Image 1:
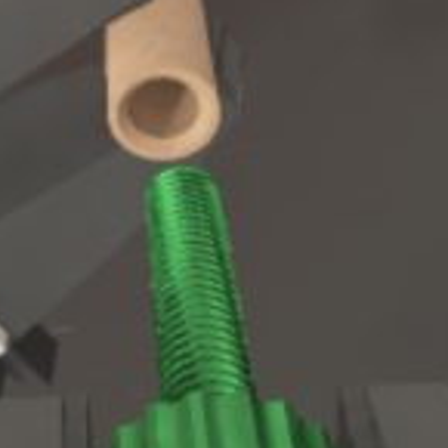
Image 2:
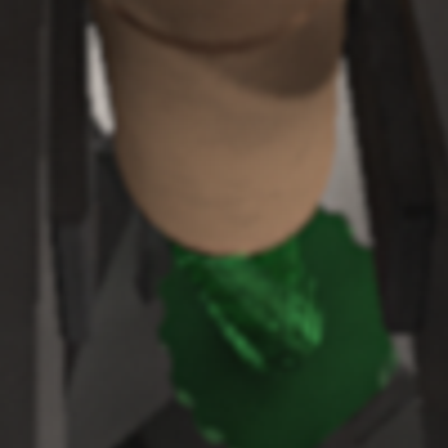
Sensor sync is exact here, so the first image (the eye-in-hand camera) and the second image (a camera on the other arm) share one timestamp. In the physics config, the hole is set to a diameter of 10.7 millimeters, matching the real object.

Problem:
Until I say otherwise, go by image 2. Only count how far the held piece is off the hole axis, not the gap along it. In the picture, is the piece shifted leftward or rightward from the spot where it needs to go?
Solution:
It's shifted leftward.

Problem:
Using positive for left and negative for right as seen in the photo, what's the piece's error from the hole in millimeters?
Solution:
+1.2 mm

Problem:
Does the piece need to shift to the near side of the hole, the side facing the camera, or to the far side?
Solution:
near

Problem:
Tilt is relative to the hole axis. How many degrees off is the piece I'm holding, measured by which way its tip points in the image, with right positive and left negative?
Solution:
-6°

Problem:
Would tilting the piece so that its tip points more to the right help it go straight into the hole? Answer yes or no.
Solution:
yes

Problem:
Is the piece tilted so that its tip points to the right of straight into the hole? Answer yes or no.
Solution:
no

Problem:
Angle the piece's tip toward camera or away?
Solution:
away

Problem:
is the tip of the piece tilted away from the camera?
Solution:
no

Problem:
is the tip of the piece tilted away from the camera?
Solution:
no
